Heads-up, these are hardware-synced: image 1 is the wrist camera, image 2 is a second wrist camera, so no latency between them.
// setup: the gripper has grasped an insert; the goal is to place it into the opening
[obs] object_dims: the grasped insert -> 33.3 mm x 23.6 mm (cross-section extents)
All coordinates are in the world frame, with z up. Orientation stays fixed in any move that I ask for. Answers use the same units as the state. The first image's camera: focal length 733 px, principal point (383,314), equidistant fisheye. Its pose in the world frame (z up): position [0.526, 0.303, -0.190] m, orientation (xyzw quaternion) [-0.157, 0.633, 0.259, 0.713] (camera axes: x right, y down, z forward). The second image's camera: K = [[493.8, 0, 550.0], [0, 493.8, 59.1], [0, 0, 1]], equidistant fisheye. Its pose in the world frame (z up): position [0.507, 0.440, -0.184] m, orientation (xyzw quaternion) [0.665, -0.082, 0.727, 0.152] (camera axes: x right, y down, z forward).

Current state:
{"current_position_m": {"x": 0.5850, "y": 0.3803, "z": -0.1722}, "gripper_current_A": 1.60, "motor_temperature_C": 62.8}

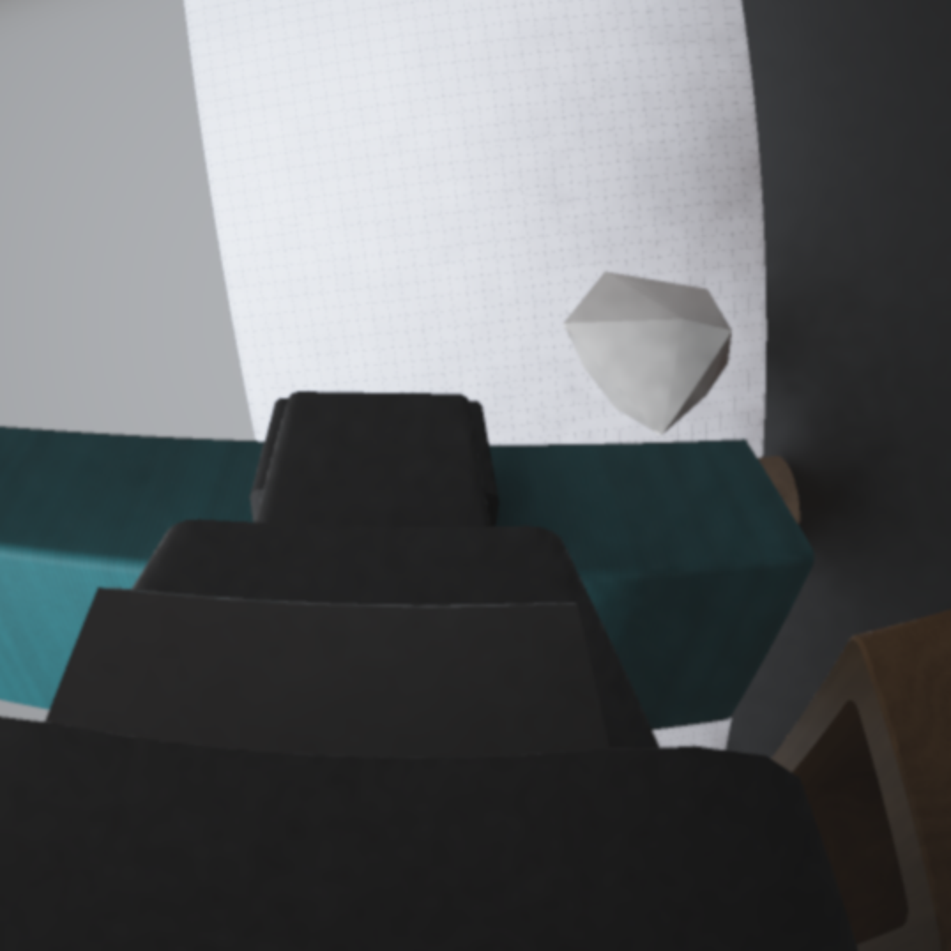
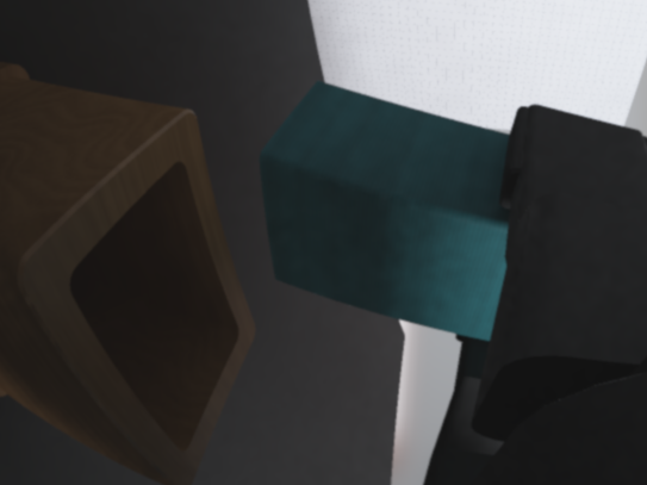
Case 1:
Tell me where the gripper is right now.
{"x": 0.5850, "y": 0.3803, "z": -0.1722}

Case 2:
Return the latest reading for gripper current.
1.60 A

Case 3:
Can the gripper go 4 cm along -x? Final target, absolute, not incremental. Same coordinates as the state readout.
{"x": 0.5450, "y": 0.3803, "z": -0.1722}

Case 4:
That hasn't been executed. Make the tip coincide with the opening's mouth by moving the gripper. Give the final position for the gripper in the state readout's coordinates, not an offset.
{"x": 0.5472, "y": 0.3827, "z": -0.1759}
